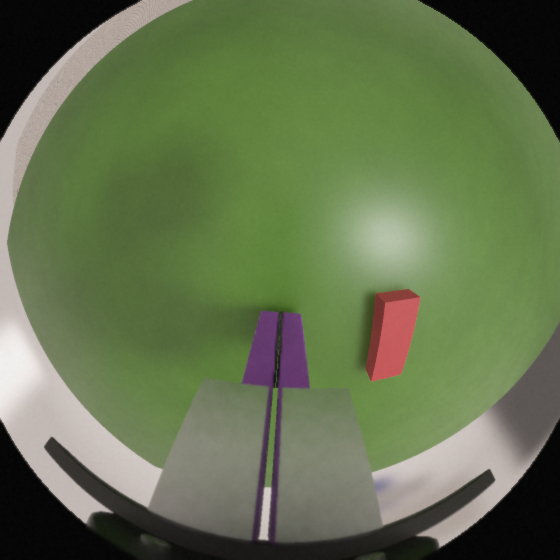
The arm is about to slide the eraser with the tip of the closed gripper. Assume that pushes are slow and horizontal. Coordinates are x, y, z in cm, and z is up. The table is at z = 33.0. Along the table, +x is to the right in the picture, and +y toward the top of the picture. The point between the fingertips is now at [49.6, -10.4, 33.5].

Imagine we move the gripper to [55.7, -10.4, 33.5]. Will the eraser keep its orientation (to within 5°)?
No

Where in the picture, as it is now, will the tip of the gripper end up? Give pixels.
[387, 327]
